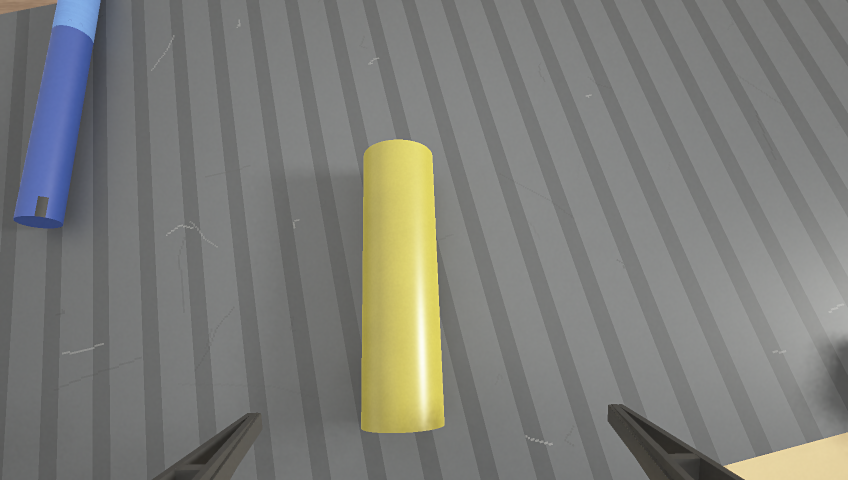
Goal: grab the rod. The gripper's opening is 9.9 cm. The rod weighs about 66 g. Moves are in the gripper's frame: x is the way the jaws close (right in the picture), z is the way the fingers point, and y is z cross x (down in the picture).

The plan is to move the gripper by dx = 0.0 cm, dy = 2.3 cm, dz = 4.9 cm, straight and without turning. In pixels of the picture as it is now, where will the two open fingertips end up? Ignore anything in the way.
[314, 402] and [552, 396]

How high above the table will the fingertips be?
-0.8 cm

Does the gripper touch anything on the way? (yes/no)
yes

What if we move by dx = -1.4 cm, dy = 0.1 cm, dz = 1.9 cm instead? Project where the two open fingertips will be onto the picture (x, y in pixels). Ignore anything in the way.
[244, 390] and [540, 383]

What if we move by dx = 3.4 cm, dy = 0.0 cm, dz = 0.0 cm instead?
[379, 418] and [726, 409]

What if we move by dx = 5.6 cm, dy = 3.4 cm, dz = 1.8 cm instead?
[455, 475] and [746, 469]

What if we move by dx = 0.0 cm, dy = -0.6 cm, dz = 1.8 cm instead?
[282, 373] and [584, 366]
